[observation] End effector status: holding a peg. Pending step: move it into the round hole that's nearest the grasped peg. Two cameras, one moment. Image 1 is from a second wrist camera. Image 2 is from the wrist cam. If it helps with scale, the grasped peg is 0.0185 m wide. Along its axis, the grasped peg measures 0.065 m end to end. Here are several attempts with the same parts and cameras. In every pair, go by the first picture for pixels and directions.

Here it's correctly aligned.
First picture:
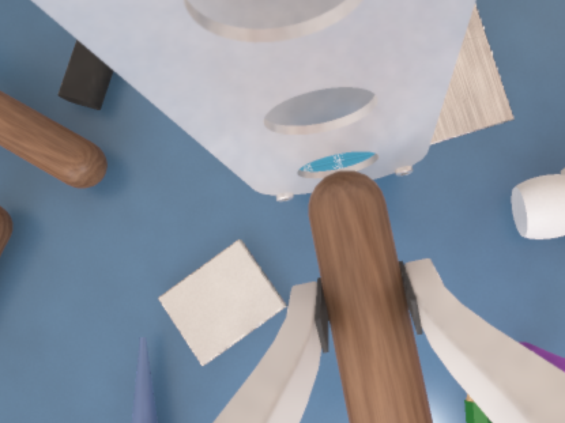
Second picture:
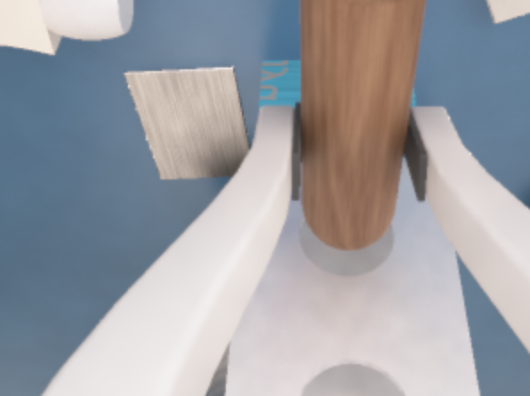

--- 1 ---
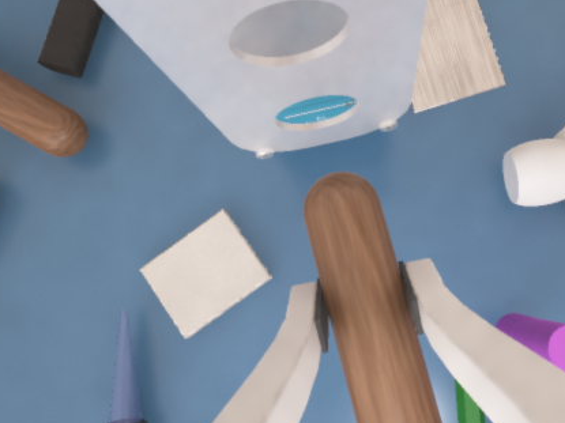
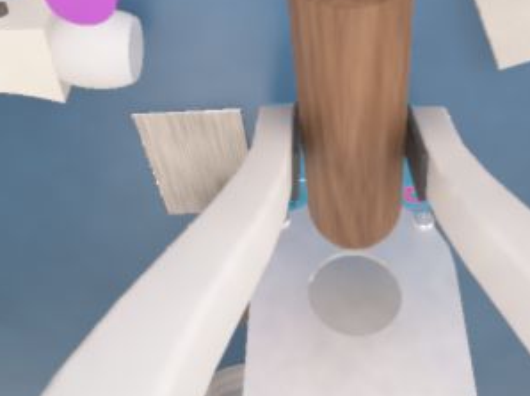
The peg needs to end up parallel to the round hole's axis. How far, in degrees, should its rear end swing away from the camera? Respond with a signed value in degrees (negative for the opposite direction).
1
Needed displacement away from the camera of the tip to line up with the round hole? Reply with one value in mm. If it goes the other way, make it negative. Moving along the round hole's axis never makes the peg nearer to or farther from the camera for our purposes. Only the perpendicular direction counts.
-7.2
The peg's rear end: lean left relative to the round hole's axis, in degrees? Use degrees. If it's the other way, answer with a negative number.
-3
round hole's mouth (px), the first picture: (317, 114)

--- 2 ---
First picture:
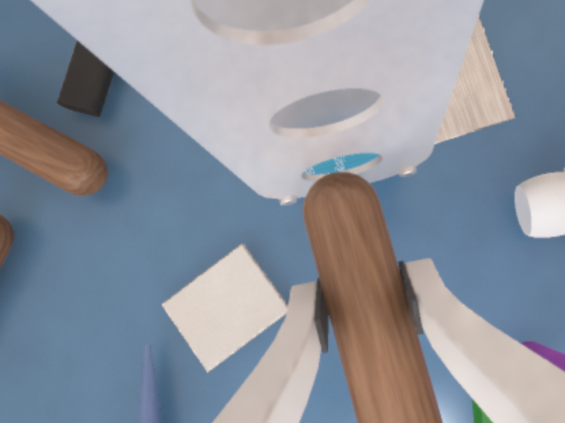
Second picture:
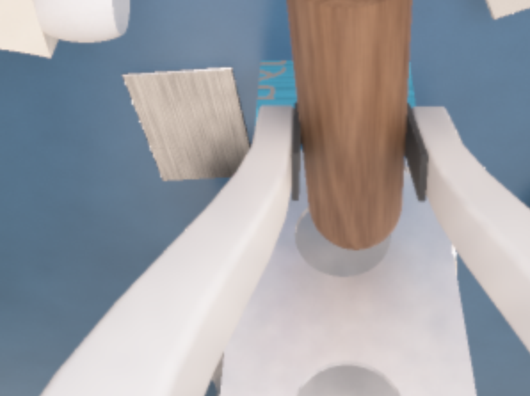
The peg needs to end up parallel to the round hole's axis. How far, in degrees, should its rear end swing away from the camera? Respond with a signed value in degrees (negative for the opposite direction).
0
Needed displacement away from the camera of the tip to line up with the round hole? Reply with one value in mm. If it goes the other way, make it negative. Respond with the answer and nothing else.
-0.9
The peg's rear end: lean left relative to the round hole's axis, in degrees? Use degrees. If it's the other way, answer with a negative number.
-3
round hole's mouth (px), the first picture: (342, 167)
